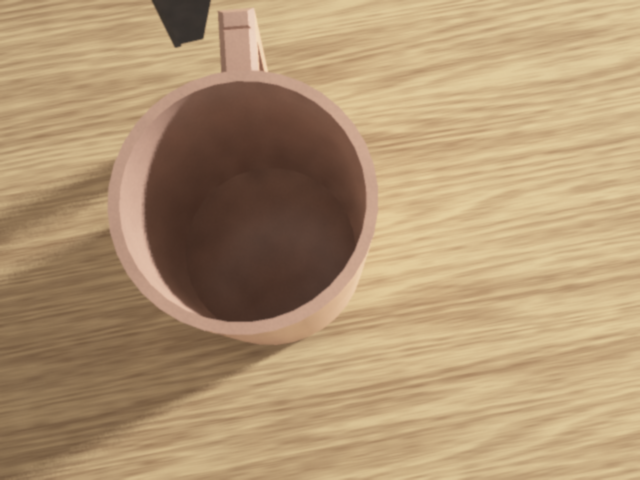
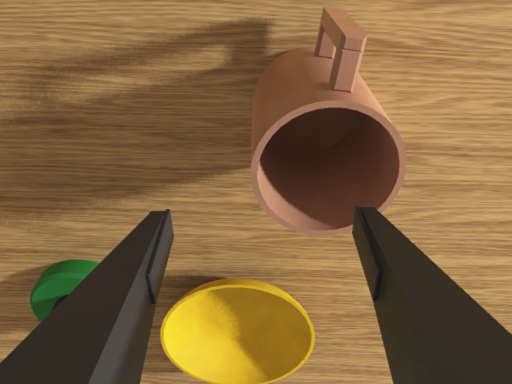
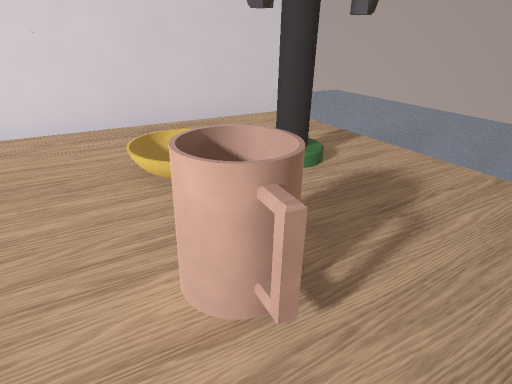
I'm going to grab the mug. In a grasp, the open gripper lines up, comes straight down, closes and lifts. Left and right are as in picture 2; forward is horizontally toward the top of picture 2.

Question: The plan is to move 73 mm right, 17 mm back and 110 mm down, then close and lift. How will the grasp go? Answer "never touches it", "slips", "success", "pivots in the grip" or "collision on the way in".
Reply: success

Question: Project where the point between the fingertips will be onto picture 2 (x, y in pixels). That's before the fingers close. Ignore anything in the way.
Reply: (383, 134)

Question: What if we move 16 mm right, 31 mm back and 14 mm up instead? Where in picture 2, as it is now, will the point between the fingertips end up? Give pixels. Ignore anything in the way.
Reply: (306, 312)

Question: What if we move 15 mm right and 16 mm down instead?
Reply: (302, 196)

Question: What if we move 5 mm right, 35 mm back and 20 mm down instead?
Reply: (273, 257)

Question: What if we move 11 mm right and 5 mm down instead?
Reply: (292, 213)

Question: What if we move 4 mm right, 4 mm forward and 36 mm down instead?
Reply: (270, 163)

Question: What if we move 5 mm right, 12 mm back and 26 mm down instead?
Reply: (272, 207)

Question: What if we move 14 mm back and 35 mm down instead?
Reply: (261, 198)
